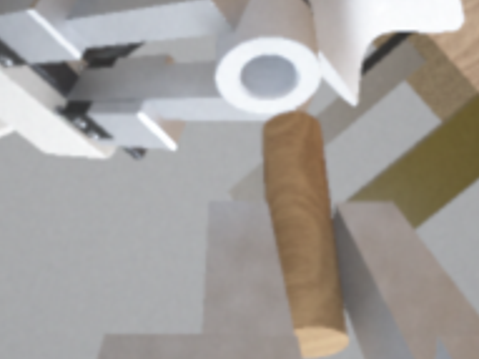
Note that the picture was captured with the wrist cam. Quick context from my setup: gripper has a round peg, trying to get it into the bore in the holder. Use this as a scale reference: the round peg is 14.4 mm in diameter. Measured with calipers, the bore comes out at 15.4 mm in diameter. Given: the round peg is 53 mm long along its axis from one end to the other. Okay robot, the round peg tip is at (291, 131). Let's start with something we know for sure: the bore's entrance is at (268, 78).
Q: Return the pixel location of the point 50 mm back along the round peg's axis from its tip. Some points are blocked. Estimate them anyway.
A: (308, 326)
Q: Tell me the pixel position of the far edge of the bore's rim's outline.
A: (270, 98)
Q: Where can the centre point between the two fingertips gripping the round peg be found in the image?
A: (299, 235)
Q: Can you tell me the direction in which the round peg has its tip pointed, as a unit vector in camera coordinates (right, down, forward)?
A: [0.00, -0.79, 0.62]
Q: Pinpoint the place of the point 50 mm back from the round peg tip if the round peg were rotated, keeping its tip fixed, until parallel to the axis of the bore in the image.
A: (308, 326)
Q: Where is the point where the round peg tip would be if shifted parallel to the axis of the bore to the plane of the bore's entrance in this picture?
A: (286, 70)
